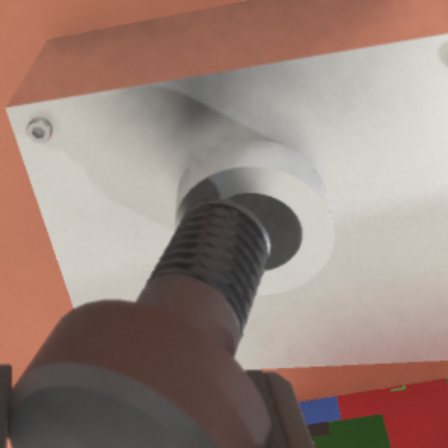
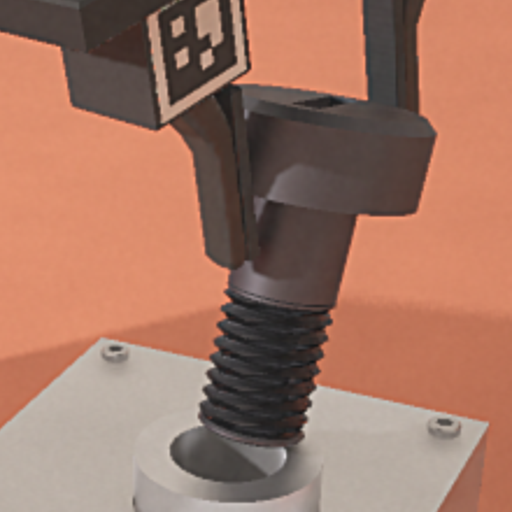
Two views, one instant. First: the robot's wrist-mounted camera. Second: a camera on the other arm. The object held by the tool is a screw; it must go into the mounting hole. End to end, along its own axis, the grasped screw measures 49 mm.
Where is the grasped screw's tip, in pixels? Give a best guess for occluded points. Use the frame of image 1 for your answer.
(225, 236)
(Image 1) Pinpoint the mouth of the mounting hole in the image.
(252, 233)
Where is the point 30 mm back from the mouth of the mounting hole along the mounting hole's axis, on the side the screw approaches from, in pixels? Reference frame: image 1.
(263, 374)
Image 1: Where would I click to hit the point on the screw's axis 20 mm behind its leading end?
(190, 313)
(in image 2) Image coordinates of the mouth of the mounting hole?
(227, 452)
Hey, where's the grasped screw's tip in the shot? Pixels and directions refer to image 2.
(249, 429)
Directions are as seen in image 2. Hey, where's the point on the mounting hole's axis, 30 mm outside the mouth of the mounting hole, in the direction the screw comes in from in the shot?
(234, 267)
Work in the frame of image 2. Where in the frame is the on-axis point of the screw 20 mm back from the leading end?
(279, 301)
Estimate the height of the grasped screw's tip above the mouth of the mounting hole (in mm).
2.1
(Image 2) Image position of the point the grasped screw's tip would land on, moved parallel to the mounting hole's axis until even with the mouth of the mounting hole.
(248, 441)
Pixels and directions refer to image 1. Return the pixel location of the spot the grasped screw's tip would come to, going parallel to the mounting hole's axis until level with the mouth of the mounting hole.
(225, 228)
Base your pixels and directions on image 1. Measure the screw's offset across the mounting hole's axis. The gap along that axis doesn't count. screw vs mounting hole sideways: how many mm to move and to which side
4.6 mm, right
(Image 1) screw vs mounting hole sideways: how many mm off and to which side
4.6 mm, left
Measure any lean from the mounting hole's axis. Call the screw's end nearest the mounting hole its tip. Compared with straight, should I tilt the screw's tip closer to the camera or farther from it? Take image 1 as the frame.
Closer to the camera.
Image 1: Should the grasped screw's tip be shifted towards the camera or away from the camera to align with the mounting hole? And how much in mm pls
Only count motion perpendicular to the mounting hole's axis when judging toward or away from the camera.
0.9 mm away
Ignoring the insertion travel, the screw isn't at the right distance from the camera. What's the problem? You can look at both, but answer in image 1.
It's too close to the camera.
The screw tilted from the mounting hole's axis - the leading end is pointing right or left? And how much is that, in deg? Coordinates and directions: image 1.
15.2 degrees right
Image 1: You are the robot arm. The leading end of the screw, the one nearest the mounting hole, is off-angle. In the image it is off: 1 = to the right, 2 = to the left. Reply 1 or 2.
1
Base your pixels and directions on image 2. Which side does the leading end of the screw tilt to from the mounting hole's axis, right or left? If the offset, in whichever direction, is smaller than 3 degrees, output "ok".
Left
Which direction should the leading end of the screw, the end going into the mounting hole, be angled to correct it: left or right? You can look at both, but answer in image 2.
right
